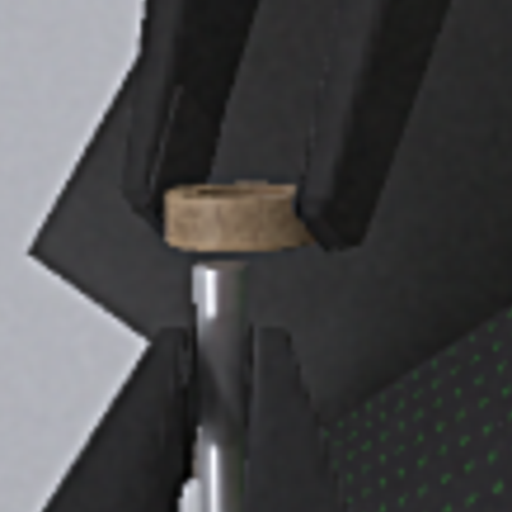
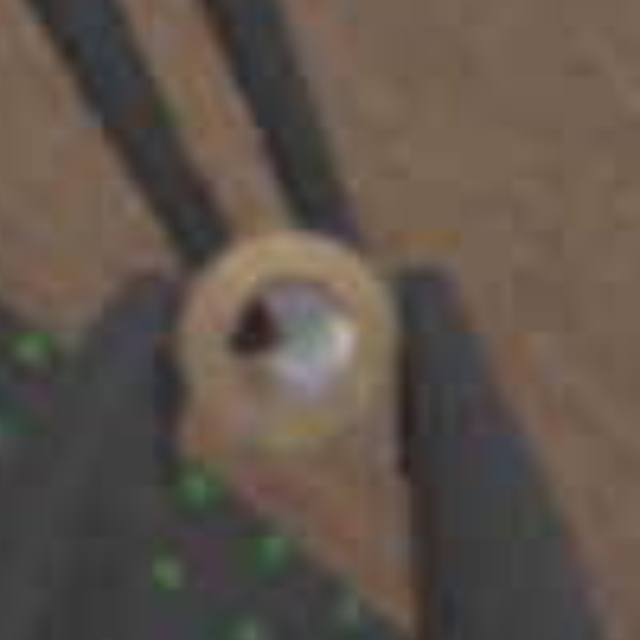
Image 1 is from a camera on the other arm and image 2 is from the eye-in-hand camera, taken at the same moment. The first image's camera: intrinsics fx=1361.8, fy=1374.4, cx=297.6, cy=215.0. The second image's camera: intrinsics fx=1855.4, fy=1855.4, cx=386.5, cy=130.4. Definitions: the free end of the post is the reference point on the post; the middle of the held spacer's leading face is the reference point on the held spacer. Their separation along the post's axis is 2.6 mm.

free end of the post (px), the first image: (221, 265)
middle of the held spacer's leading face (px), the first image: (243, 240)
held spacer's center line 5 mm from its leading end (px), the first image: (242, 206)
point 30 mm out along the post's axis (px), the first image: (217, 50)
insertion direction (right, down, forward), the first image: [0.01, 0.99, 0.13]
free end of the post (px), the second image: (293, 285)
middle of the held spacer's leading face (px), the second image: (291, 346)
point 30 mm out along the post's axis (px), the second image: (278, 239)
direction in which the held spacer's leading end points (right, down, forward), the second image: [0.00, 0.23, 0.97]
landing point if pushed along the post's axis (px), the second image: (292, 348)
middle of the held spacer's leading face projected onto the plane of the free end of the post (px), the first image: (243, 258)
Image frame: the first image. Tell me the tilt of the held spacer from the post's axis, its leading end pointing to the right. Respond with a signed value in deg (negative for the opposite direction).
0
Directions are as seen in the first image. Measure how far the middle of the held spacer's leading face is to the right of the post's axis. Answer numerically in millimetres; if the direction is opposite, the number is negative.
+3.2
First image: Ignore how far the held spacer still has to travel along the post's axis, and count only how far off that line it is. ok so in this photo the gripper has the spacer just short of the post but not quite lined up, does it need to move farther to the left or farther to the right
farther to the left
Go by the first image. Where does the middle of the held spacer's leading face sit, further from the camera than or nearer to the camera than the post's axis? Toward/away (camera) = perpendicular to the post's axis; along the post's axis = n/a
further
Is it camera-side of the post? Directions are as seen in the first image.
No.
